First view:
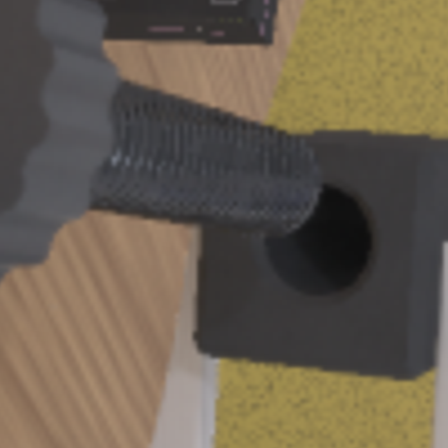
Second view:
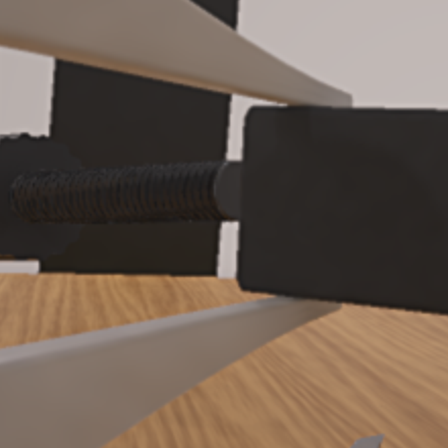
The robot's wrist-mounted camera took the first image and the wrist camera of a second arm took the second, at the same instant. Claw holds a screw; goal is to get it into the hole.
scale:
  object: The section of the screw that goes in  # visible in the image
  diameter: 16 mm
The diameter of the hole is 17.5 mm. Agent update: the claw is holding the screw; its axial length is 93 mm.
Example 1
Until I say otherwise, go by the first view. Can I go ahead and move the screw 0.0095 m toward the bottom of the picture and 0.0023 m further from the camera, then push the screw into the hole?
No. Tilt the screw's back end 8.3° toward the bottom of the picture and 2.3° nearer to the camera, pivoting on its tip. Then make that move, and guide it straight in.
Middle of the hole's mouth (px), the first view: [314, 240]
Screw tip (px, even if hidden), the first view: [272, 182]
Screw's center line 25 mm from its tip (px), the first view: [196, 165]
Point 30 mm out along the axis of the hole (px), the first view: [246, 256]
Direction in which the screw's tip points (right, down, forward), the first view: [0.40, 0.17, 0.90]
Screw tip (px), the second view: [240, 190]
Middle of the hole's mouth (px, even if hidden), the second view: [289, 194]
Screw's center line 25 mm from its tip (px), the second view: [168, 193]
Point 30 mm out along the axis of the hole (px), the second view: [181, 187]
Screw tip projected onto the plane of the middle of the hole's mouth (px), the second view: [312, 195]
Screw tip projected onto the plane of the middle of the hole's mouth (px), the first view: [316, 177]
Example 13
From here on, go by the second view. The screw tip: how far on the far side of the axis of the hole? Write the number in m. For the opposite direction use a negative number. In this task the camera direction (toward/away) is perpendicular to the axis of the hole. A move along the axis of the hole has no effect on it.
0.0098
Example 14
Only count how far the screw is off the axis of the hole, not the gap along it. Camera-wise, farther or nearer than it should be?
Farther
